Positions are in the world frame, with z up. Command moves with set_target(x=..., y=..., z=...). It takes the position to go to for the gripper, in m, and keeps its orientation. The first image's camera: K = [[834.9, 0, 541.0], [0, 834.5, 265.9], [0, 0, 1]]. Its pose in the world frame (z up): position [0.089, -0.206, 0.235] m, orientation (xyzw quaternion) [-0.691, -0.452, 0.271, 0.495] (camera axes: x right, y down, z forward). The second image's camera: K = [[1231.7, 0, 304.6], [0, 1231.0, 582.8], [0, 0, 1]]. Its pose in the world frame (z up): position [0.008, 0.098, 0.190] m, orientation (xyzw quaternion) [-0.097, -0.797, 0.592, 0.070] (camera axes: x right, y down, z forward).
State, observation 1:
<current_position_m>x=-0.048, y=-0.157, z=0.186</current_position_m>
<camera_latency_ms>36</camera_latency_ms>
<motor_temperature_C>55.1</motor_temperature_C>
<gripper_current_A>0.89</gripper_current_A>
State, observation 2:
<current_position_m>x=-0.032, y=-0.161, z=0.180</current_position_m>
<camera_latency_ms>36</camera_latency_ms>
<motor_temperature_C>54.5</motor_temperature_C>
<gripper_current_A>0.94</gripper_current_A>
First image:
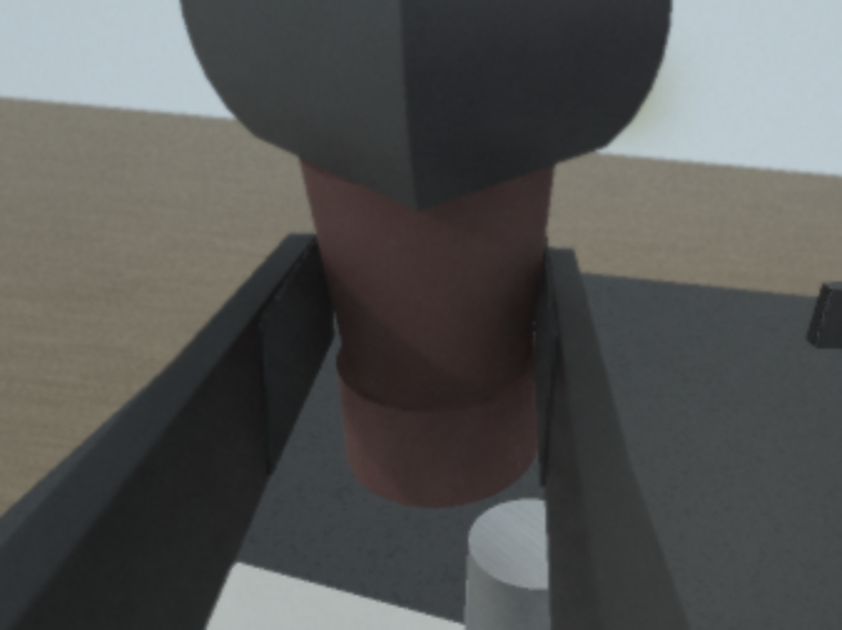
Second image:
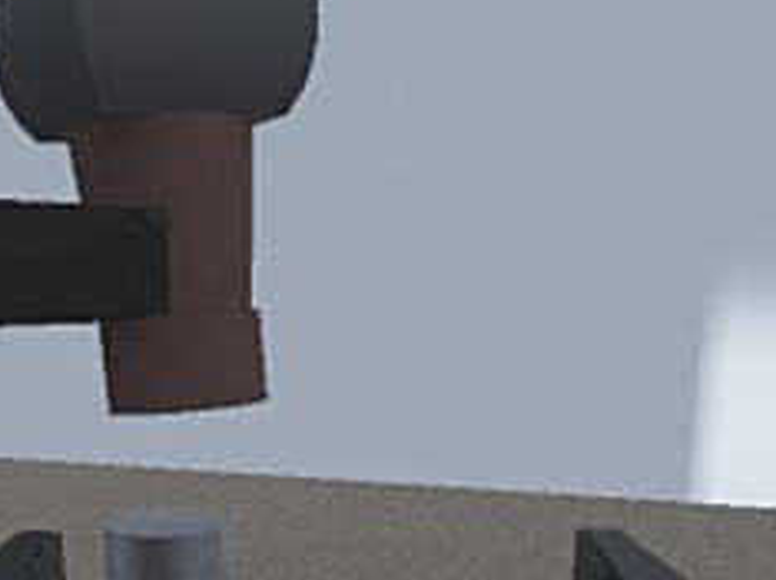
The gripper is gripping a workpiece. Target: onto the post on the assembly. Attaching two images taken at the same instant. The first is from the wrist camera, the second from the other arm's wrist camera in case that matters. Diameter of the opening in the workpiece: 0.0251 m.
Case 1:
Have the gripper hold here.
set_target(x=-0.032, y=-0.161, z=0.180)

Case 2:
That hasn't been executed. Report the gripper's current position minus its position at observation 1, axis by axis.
x=0.016, y=-0.004, z=-0.006

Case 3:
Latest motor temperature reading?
54.5 C

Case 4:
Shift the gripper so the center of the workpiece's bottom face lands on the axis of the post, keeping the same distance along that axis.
set_target(x=-0.024, y=-0.145, z=0.180)
